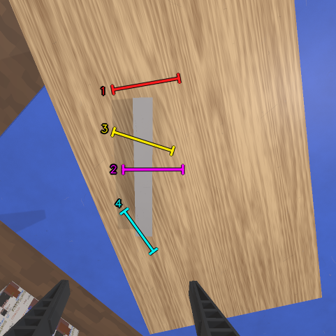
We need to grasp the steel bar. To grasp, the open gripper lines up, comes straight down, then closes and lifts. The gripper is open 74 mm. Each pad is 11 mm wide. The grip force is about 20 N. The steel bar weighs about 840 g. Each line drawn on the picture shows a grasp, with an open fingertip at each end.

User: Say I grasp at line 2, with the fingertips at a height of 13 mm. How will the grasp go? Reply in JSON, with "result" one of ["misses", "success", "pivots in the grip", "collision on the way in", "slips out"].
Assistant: {"result": "success"}
